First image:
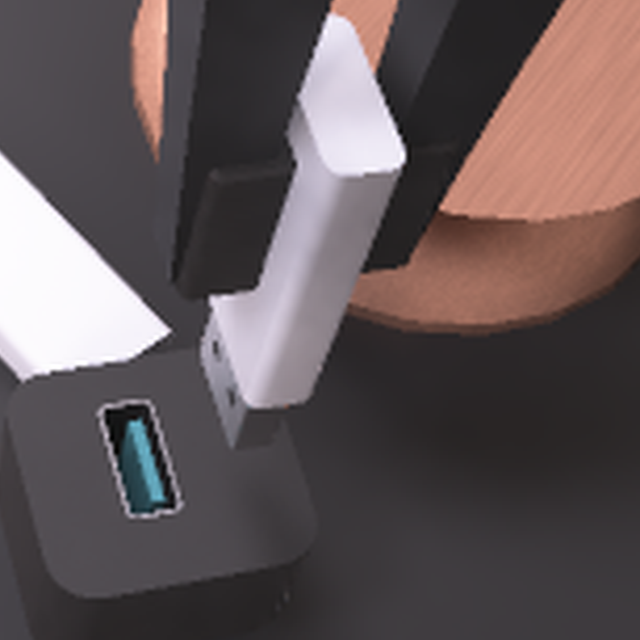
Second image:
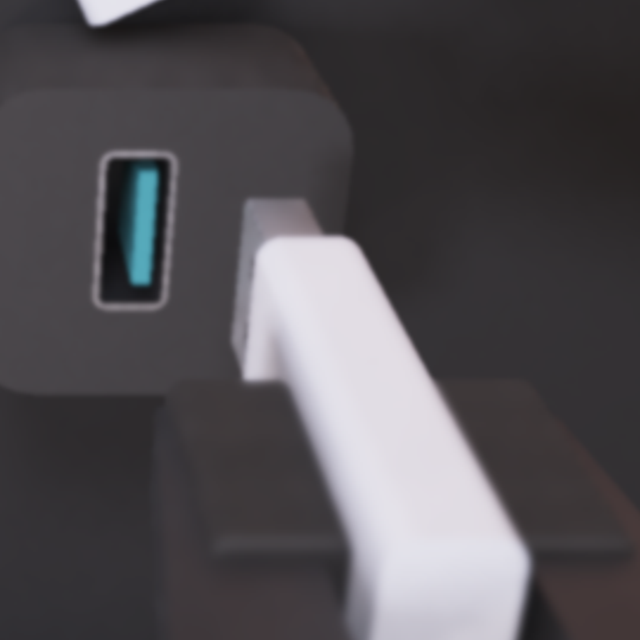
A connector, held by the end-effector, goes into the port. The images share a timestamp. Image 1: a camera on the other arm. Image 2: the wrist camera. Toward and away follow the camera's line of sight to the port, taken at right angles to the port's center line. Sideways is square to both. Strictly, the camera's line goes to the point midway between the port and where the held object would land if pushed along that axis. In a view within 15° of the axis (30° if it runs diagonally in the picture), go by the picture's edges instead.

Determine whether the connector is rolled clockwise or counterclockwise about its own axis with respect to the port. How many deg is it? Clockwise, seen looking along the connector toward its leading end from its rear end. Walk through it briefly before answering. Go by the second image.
Across its leading end, its midline runs from [238, 272] to [297, 272]
Matched to the port, that would run from [238, 272] to [297, 272]
So it's rolled about 0°
So: 0 degrees
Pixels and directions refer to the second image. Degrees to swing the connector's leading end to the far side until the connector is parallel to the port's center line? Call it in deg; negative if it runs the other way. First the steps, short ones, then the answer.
If it were straight, the connector would be seen about 26° from end-on
It's seen about 26° from end-on
Its rear end leans 26 - 26 = 0°
So: 0
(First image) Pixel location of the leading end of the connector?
[235, 397]
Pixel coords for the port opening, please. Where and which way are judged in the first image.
[139, 458]
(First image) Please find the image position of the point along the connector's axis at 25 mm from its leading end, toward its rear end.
[281, 263]
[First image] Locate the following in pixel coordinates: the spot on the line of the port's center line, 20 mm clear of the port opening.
[167, 361]
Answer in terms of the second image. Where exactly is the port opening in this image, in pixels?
[134, 232]
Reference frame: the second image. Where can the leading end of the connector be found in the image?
[267, 272]
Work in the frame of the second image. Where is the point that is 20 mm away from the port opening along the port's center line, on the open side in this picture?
[164, 341]
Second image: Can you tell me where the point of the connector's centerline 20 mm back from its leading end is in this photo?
[319, 394]
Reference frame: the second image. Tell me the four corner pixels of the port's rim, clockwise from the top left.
[105, 156], [173, 156], [161, 304], [97, 304]
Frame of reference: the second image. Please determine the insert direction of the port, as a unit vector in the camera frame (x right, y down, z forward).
[0.00, -0.48, 0.88]
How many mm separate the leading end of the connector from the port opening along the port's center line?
9.0 mm
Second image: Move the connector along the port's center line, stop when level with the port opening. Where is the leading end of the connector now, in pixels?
[248, 226]
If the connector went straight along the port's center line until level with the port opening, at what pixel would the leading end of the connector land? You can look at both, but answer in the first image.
[220, 439]
